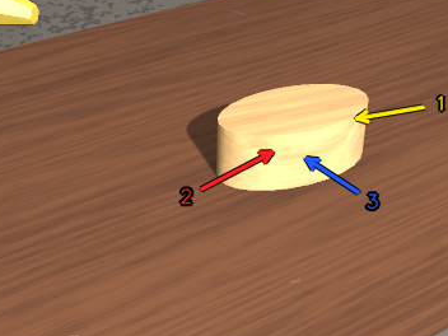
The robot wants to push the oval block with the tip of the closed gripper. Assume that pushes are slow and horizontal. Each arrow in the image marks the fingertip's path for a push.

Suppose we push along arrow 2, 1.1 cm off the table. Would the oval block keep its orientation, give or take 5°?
No
